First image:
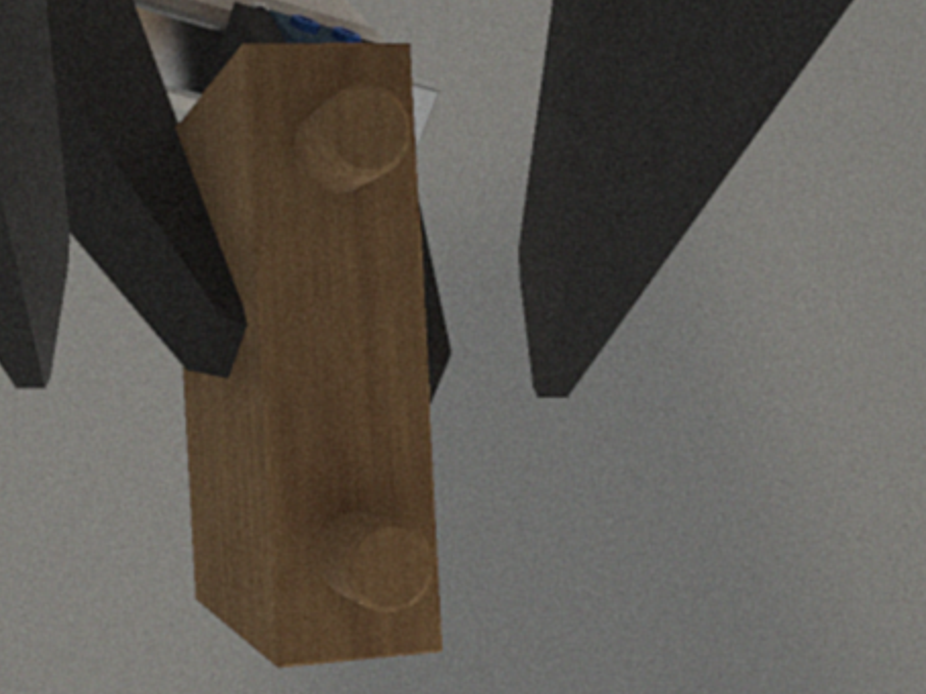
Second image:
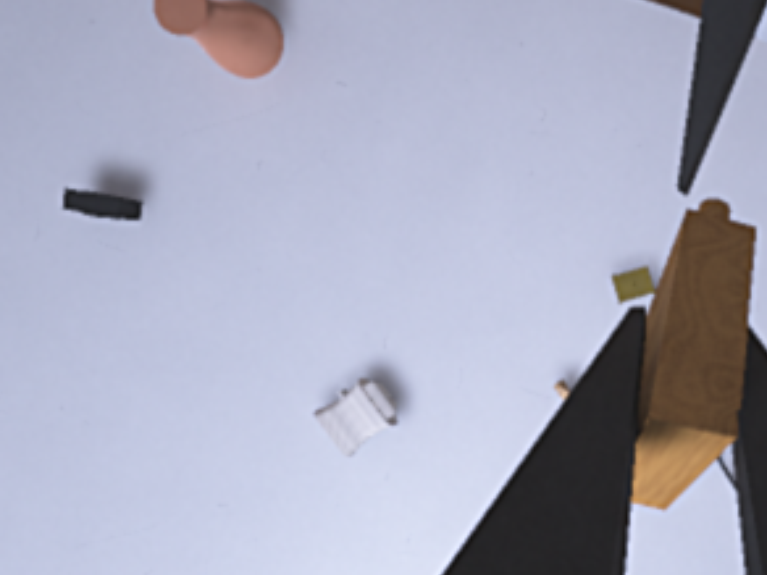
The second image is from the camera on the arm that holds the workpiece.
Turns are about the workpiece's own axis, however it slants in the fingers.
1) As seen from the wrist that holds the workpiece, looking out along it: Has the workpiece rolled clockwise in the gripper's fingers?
yes
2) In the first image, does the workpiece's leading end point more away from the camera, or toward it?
toward
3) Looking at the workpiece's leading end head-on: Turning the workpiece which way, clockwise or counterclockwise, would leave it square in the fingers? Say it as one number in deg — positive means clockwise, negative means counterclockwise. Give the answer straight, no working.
14
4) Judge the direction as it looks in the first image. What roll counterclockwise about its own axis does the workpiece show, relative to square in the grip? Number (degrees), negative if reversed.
14
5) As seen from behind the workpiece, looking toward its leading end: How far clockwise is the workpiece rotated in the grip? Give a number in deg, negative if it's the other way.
14
